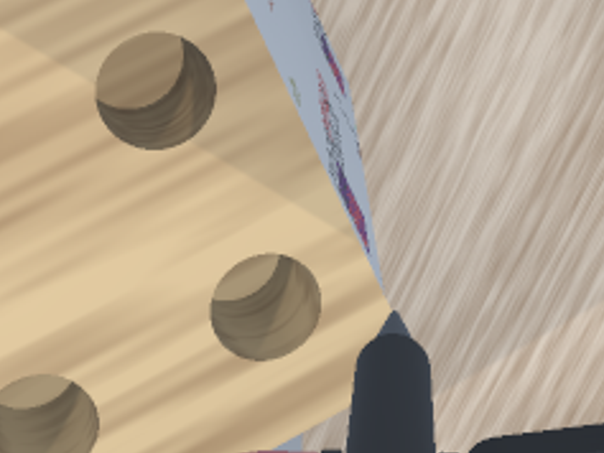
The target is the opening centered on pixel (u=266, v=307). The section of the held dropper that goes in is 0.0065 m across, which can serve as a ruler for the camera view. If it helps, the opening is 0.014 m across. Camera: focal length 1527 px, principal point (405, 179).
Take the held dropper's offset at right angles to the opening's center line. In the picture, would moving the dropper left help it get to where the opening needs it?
Yes

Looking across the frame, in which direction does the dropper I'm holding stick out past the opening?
To the right.

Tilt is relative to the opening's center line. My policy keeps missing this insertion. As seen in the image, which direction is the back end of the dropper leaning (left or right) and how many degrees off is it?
Left, 18 degrees

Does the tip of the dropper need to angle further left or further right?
Further left

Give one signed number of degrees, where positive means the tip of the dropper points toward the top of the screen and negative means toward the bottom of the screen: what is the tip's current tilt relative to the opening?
-7

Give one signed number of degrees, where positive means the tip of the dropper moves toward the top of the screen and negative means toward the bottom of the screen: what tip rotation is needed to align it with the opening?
7

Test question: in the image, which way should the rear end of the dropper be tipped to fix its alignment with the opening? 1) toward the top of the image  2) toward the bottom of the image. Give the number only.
2
